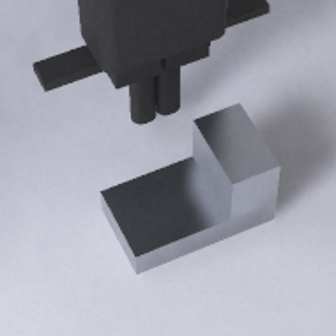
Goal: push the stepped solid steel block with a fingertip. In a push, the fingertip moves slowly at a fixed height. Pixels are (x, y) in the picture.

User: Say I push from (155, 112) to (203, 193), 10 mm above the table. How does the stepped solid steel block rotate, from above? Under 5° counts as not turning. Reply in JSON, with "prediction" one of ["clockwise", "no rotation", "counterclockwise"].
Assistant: {"prediction": "no rotation"}
